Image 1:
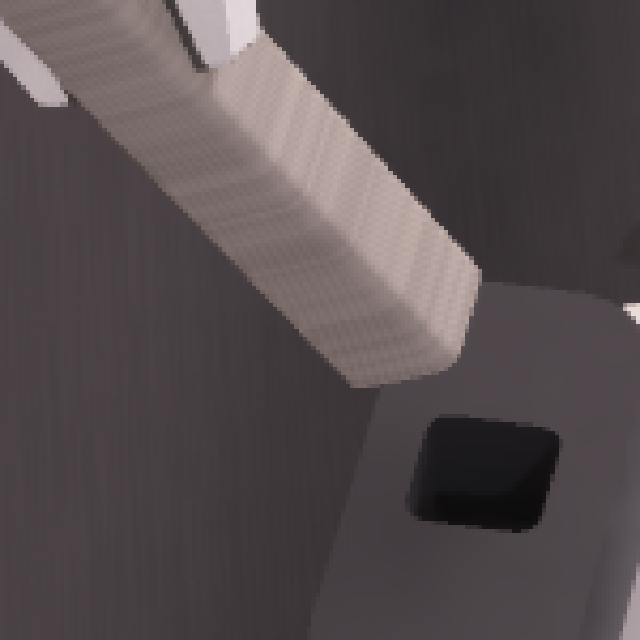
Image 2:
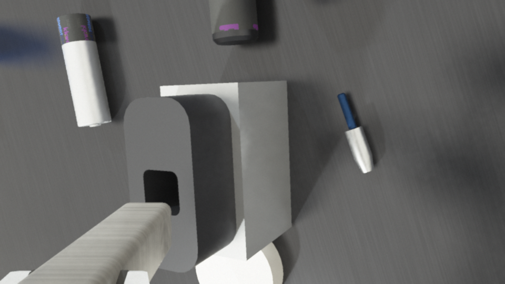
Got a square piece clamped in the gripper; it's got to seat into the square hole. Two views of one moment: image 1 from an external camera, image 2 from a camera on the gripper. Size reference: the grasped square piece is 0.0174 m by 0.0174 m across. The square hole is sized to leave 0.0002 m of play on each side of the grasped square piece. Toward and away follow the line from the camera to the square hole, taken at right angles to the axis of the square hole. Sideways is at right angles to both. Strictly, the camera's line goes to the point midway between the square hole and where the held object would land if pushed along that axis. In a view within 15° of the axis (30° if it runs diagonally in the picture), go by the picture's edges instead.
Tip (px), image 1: (414, 326)
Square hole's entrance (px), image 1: (483, 473)
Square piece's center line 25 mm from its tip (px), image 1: (304, 208)
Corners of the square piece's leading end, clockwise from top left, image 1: (375, 284), (485, 260), (455, 369), (343, 392)
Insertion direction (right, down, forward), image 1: [-0.02, 0.63, 0.77]
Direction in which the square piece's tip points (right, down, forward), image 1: [0.47, 0.57, 0.67]
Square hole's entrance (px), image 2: (161, 192)
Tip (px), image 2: (146, 227)
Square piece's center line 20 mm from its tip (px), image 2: (130, 244)
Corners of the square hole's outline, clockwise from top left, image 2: (142, 169), (177, 171), (180, 216), (146, 211)
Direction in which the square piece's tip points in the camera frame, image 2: [0.00, -0.07, 1.00]
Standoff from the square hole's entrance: 19.2 mm
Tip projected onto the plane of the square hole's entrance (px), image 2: (181, 211)
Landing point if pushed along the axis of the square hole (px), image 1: (424, 423)
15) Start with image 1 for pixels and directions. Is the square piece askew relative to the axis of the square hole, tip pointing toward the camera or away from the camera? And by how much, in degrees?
5° toward
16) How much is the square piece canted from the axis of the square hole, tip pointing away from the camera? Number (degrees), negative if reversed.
-5
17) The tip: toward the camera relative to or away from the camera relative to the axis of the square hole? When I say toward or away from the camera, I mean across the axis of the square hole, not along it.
Away
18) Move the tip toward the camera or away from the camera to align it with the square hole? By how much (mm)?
9.4 mm toward
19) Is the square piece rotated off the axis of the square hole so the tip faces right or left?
Right
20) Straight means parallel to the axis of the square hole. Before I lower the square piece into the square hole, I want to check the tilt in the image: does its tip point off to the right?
Yes
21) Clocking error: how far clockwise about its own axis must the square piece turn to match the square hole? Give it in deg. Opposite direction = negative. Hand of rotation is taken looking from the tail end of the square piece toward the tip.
-2
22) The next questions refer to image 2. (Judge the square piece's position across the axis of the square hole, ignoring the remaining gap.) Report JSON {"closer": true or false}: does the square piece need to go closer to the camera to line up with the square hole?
{"closer": false}
